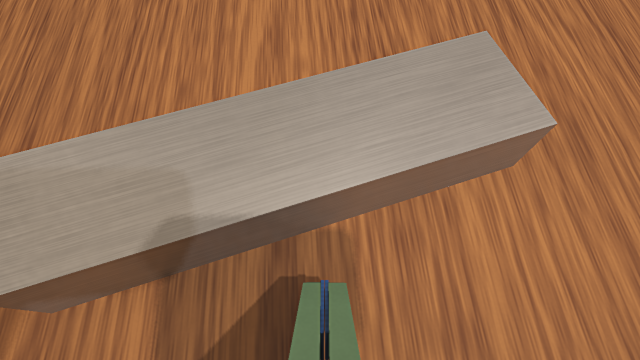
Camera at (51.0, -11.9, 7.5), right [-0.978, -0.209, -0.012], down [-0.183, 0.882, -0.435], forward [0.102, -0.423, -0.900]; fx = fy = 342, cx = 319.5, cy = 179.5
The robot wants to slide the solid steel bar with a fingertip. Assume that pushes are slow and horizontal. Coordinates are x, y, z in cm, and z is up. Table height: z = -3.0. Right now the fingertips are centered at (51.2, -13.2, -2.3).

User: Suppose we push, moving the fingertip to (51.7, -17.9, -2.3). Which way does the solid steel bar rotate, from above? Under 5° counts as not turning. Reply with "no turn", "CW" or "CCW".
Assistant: CCW
